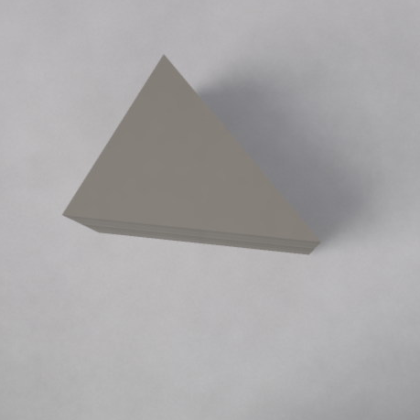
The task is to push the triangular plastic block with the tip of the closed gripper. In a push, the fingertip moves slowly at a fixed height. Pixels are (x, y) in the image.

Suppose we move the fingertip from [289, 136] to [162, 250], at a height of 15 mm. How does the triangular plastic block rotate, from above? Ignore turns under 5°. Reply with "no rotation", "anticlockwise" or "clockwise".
clockwise
